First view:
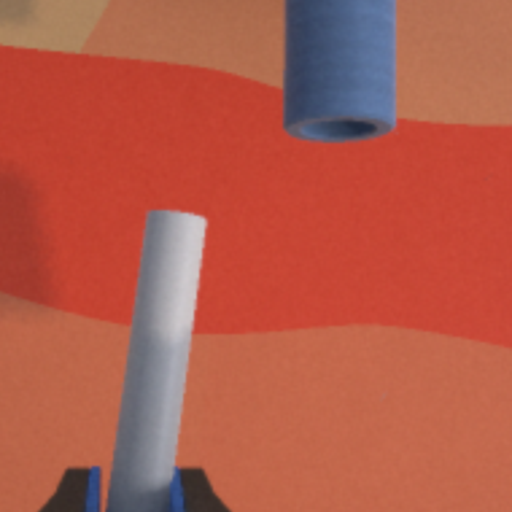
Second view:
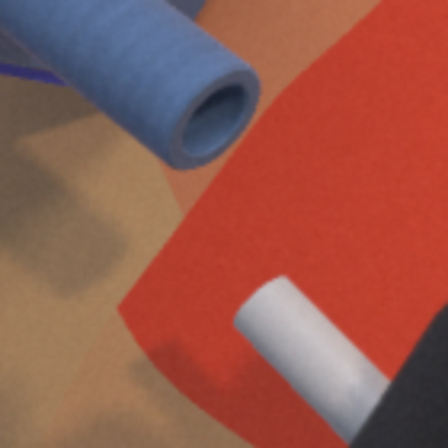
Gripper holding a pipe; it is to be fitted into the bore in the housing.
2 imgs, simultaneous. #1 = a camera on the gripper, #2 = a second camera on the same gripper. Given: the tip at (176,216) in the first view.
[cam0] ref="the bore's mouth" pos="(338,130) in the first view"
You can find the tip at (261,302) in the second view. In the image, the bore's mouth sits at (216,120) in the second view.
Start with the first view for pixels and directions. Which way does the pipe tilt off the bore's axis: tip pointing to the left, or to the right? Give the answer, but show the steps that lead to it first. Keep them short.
Tip at (176,216)
30 mm back along its center line: (145,450)
If it were straight, that would be at (169,452)
The difference has a component of 23.7 px to the left
At about 7.92 px/mm, that's 23.7 / 7.92 = 3.0 mm
Its tail end leans asin(3.0 / 30) = 6° that way, so its tip points to the right
=> right

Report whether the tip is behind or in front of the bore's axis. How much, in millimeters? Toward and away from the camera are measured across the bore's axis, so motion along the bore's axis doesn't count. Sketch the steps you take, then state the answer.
The first view: tip at (176,216), bore at (338,130)
The second view: tip at (261,302), bore at (216,120)
Let g be the gap along the axis, d the offset away from the first view's camera, and s the offset to the right in the first view
s ≈ -19.1 mm
In the first view it looks 10.5 mm out along the axis: 0.97 g + 0.25 d + 0.03 s = 10.5
In the second view it looks 12.8 mm across the axis (down is positive): -0.4 d - 0.92 s = 12.8
Solving: g = 8.3 mm, d = 11.9 mm
=> 11.9 mm behind

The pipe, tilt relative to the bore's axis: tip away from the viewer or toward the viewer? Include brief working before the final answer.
Tip at (176,216)
30 mm back along its center line: (145,450)
If it were straight, that would be at (169,452)
The difference has a component of 1.5 px toward the viewer
At about 1.56 px/mm, that's 1.5 / 1.56 = 1.0 mm
Its tail end leans asin(1.0 / 30) = 2° that way, so its tip points away from the viewer
=> away
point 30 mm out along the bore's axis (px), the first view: (336,401)
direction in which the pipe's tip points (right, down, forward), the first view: [0.14, -0.98, 0.12]
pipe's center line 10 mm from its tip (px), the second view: (322,364)
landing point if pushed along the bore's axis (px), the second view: (206,257)
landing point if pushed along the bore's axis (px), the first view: (178,153)
